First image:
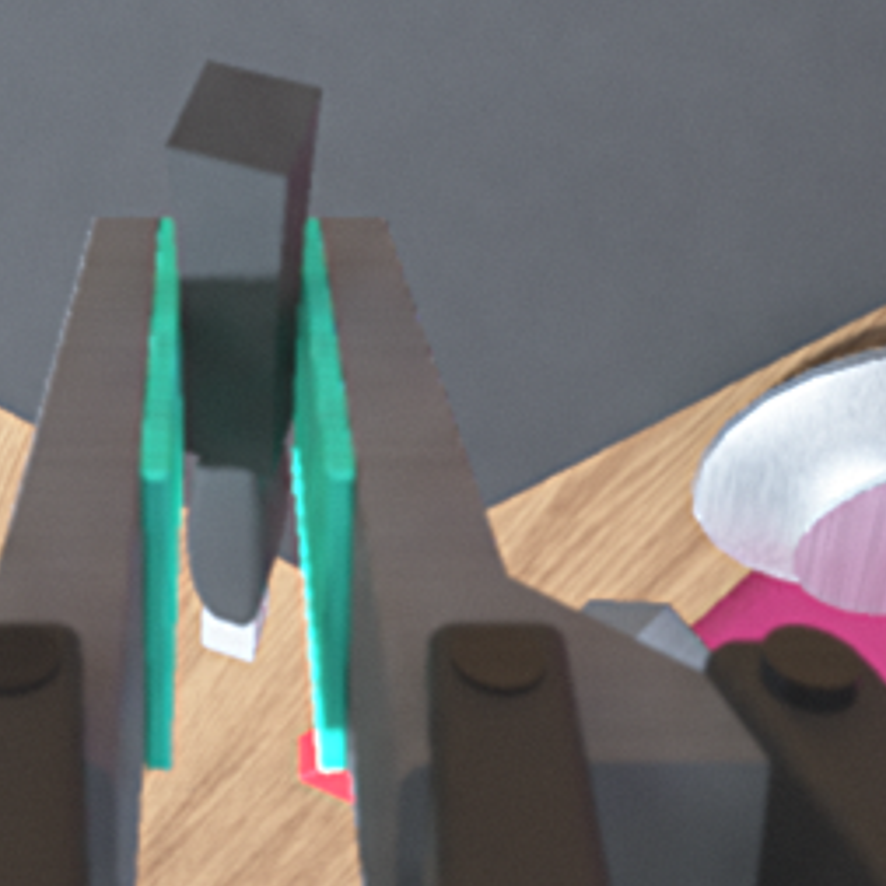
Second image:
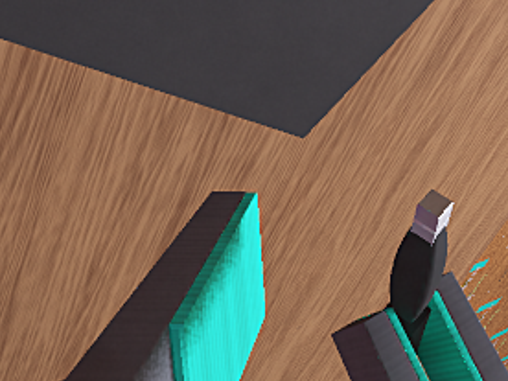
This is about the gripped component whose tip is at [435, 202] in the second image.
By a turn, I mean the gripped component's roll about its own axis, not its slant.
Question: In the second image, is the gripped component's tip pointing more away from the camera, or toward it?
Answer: Toward

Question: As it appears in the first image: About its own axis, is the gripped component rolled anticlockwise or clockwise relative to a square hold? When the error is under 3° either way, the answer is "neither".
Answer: Clockwise

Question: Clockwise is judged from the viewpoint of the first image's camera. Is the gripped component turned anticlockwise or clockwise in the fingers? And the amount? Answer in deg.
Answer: Clockwise, 19°

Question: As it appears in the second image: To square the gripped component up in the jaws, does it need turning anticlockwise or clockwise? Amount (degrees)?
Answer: Clockwise, 19°

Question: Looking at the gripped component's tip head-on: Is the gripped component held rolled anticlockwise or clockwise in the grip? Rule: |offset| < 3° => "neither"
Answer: Anticlockwise
